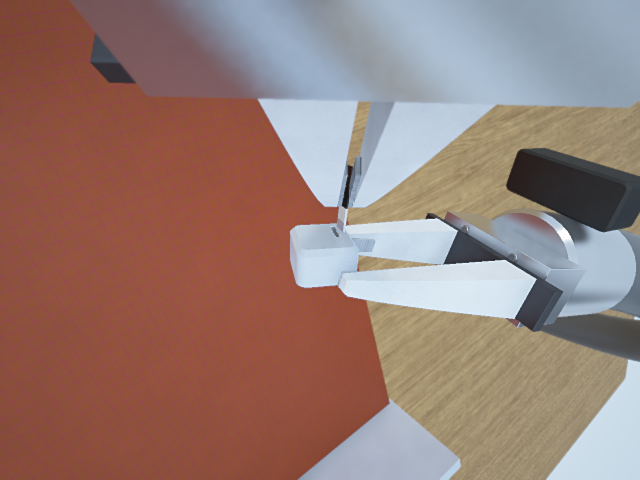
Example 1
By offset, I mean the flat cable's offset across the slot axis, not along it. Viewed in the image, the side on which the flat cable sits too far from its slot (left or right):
Right
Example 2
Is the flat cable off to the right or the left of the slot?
It's off to the right.
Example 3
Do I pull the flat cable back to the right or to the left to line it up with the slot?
left
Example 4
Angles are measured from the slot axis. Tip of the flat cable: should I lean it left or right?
Right.
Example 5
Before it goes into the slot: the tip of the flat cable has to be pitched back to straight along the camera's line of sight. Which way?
Away from the lens
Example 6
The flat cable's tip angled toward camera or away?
toward
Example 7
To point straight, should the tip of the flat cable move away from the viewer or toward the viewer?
away
